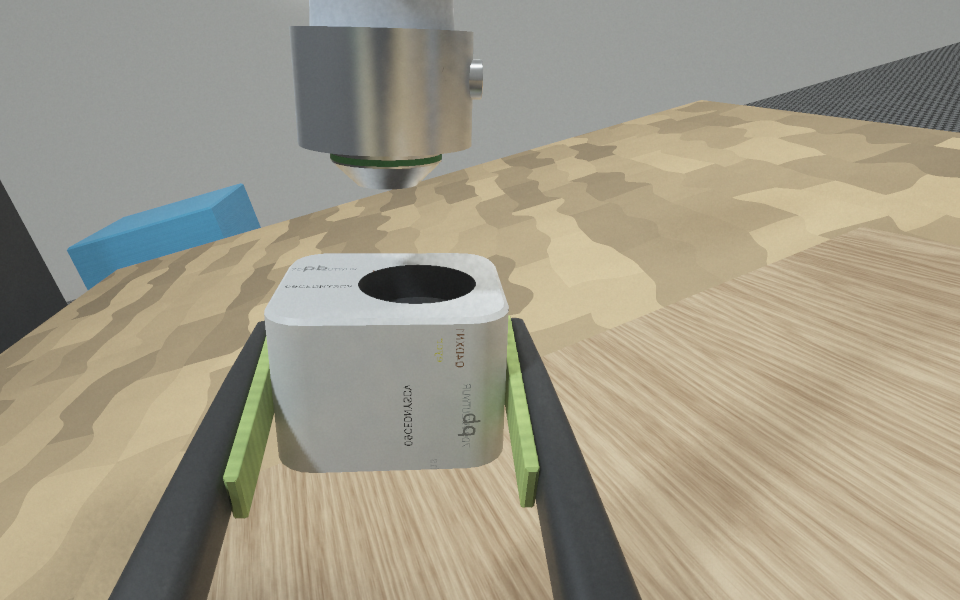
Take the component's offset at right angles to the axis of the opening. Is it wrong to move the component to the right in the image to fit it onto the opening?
No
